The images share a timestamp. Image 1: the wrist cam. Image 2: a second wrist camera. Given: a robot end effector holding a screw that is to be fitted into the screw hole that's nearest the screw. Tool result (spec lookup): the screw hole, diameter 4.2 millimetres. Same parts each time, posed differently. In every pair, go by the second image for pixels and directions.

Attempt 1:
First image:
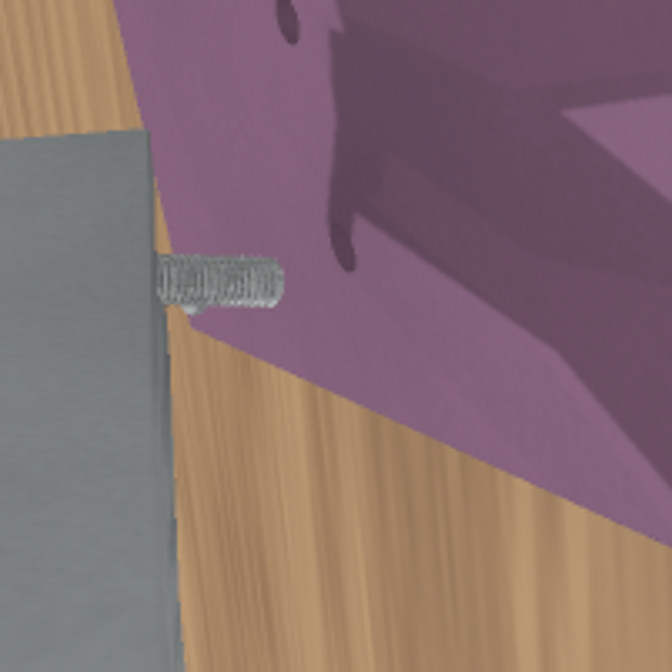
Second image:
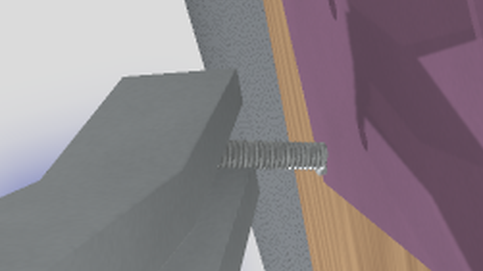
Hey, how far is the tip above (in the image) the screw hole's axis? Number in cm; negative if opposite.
-0.10
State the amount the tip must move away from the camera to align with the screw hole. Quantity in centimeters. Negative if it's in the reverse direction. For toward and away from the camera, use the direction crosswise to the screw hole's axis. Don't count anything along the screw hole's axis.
-0.31
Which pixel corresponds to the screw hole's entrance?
[363, 136]

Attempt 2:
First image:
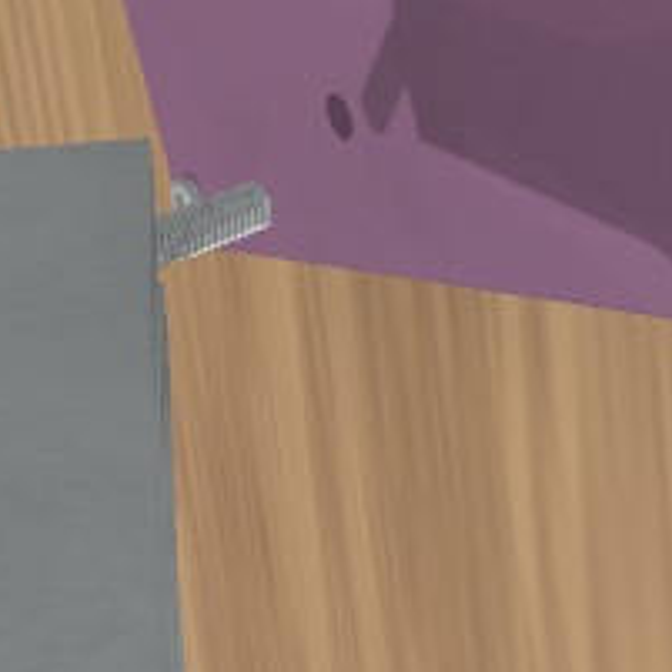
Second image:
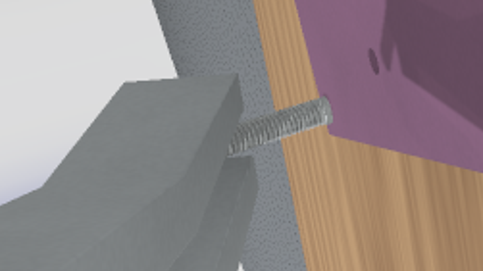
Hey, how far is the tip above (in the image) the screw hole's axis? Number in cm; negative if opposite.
-0.47
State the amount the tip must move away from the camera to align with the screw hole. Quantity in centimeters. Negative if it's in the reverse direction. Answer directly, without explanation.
0.09
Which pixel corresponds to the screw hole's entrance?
[373, 61]
